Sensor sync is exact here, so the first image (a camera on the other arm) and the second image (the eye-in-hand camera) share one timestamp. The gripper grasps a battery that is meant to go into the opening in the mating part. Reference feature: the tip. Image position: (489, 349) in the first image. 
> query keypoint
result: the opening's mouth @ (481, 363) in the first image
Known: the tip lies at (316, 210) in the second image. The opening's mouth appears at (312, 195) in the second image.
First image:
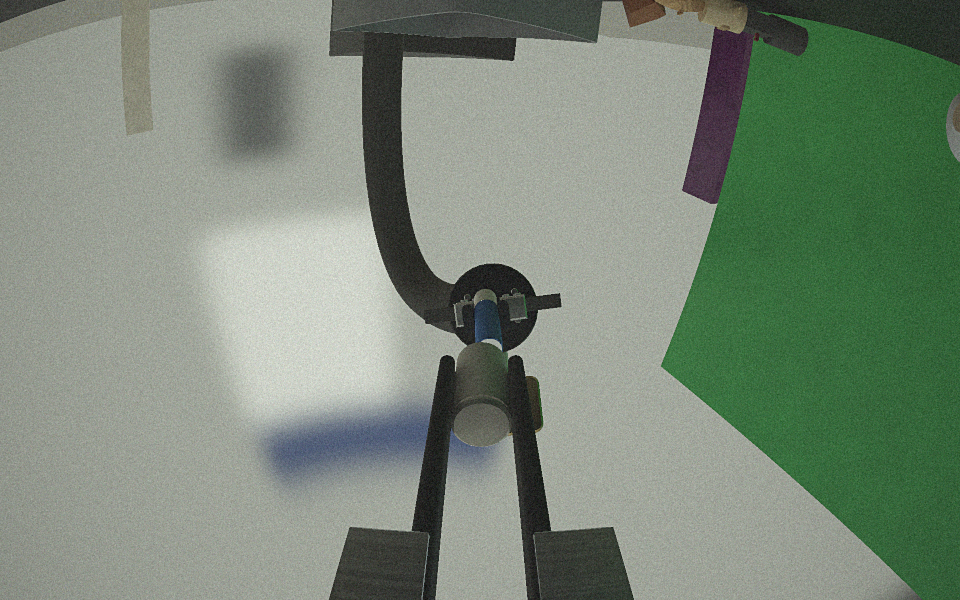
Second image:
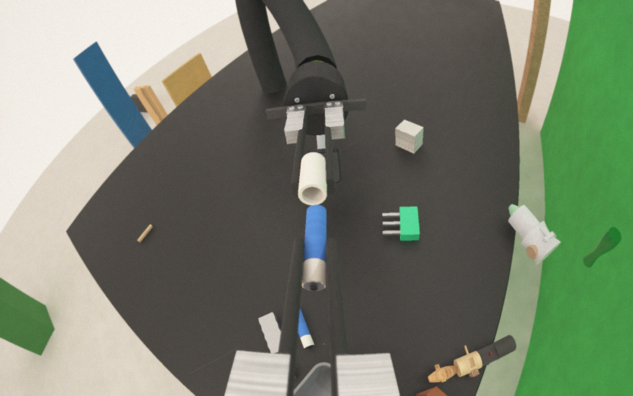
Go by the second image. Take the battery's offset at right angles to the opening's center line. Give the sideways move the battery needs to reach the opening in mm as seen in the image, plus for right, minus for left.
-2.5 mm
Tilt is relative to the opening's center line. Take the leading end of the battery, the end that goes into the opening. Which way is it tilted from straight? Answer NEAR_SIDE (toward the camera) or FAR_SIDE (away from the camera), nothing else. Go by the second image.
NEAR_SIDE
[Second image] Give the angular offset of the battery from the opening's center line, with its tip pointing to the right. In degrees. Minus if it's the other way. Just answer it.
1
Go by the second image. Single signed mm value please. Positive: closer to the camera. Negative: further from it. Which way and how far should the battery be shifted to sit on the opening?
-3.9
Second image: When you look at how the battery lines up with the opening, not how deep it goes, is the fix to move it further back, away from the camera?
Yes
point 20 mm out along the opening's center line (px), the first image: (481, 337)
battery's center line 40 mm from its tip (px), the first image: (485, 302)
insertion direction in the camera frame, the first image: [0.00, 0.36, -0.93]
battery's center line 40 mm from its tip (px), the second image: (314, 278)
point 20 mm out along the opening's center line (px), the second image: (311, 219)
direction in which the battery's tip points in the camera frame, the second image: [0.03, -0.72, 0.69]
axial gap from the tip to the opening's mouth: 17.1 mm
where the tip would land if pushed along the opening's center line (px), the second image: (316, 190)
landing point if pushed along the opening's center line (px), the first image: (490, 372)
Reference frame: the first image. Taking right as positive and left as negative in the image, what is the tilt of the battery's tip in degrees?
2°
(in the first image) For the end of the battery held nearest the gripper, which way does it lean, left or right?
left
